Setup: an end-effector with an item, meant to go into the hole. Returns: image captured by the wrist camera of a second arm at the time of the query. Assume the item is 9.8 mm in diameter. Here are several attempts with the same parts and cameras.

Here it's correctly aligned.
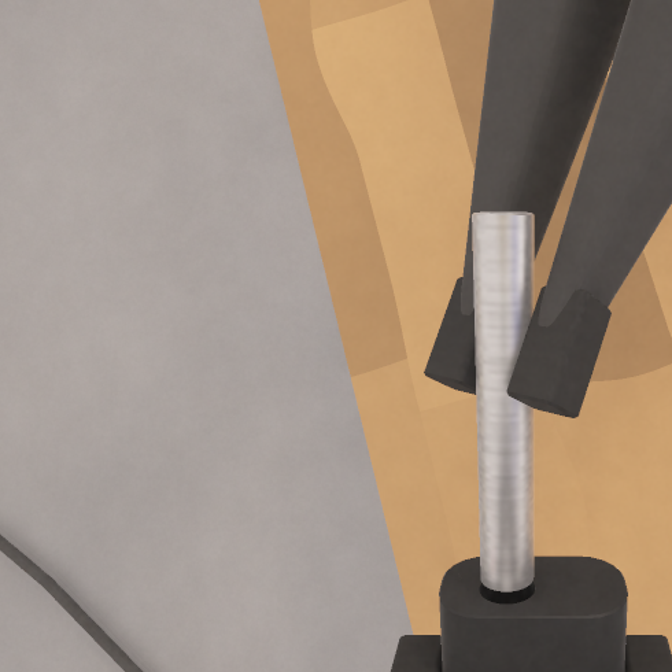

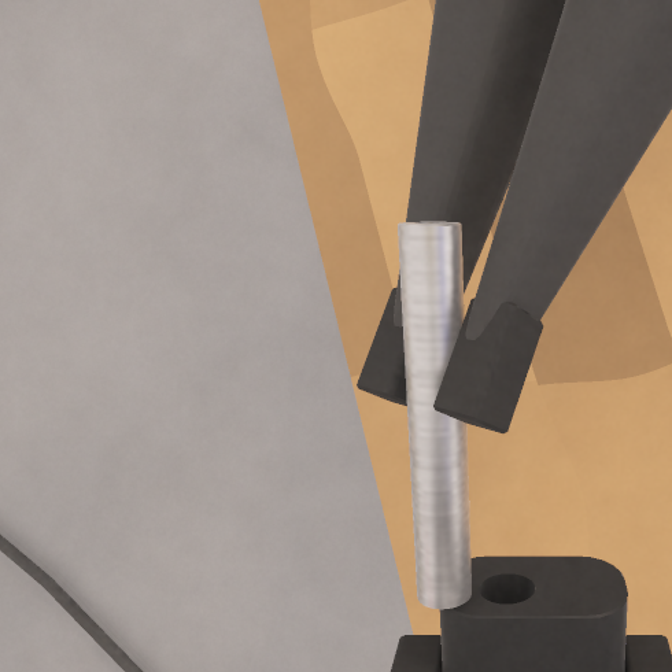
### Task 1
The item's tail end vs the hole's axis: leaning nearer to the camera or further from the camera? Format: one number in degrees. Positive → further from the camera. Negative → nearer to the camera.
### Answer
0
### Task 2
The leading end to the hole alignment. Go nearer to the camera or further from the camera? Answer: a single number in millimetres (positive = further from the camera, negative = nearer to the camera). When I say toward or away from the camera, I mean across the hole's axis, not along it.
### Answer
2
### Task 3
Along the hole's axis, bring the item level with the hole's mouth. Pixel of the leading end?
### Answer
(444, 598)

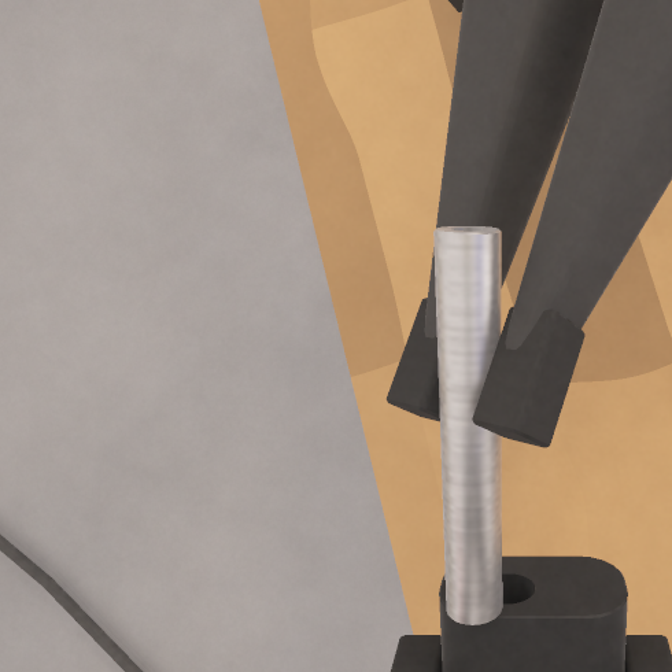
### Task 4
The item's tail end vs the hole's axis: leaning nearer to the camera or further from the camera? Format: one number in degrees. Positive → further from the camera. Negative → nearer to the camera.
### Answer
-3
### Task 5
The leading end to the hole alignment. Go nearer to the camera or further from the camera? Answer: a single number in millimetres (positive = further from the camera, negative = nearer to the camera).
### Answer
6
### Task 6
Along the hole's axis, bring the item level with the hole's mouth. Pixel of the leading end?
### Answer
(474, 609)

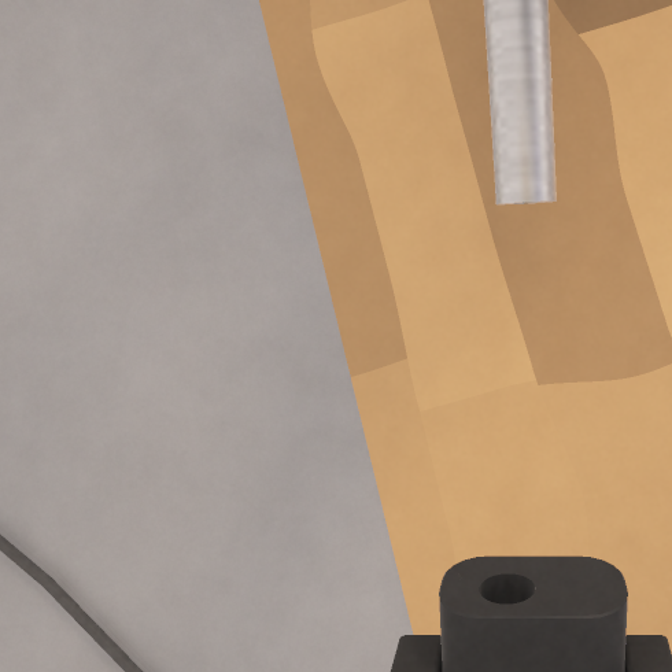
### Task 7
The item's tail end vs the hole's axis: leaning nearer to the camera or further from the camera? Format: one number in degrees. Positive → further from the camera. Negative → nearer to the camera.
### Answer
3
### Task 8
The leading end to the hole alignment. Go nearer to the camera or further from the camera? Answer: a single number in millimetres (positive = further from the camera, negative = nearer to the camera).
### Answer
-3
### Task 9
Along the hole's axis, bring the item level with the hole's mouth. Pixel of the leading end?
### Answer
(527, 580)

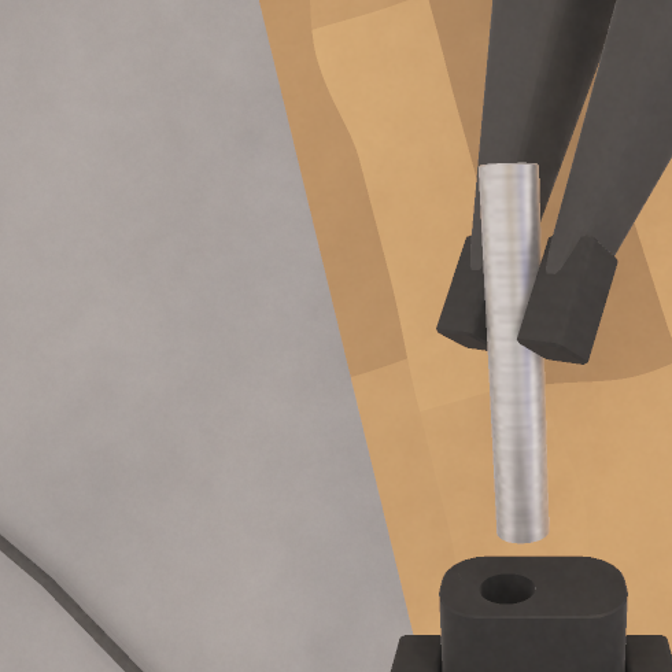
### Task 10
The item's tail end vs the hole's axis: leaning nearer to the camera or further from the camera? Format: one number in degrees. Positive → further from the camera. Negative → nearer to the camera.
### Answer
1
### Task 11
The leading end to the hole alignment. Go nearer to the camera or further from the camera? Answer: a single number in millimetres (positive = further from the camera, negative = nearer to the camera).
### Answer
-4
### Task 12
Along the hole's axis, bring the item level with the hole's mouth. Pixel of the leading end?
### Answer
(523, 577)

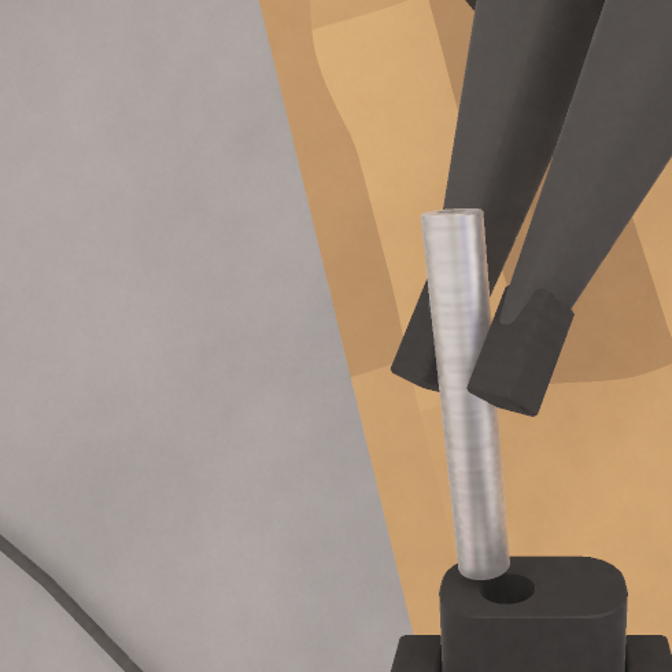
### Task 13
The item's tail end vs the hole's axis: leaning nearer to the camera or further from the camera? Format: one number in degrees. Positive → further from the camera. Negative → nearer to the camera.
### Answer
-4
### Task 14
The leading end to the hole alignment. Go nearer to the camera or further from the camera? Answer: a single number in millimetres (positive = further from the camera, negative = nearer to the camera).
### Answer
-4
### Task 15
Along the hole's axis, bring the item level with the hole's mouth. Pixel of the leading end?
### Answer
(484, 577)
